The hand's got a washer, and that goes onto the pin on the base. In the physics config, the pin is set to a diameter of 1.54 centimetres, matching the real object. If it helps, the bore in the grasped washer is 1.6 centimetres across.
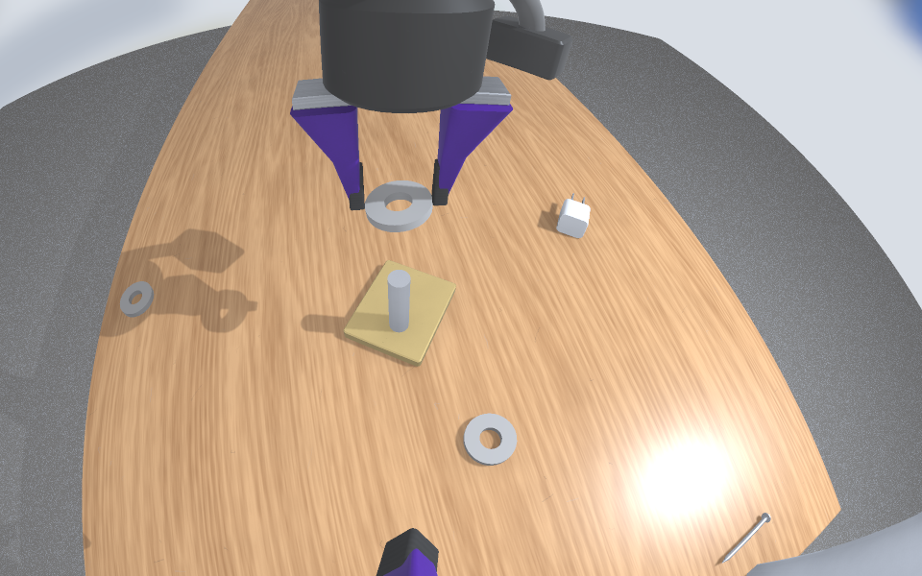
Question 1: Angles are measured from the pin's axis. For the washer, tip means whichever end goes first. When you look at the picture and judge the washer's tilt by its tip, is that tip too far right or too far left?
The tip is too far right.

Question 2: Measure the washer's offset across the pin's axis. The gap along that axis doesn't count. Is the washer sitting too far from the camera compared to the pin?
Yes

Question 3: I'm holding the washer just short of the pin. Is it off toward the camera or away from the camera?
It's off away from the camera.

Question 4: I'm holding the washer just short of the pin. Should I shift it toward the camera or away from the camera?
I should shift it toward the camera.
